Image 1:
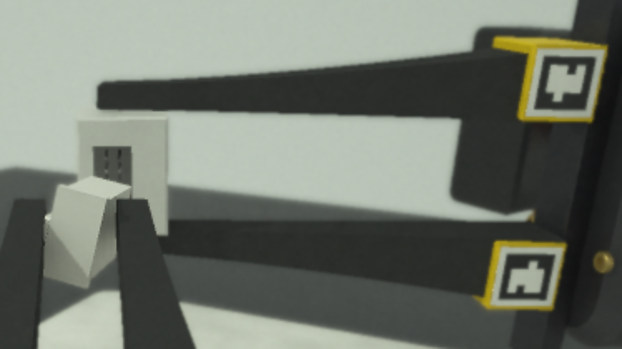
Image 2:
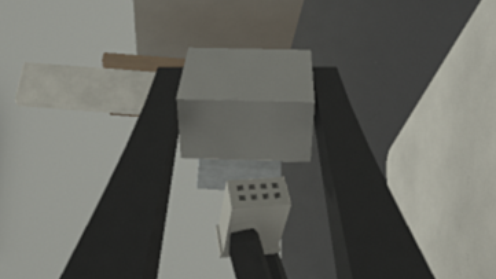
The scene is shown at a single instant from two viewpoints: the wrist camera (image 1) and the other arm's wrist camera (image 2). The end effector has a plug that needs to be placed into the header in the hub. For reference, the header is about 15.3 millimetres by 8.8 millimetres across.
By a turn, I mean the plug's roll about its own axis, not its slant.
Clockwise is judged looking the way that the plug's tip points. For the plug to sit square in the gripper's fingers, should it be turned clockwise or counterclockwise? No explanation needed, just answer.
counterclockwise
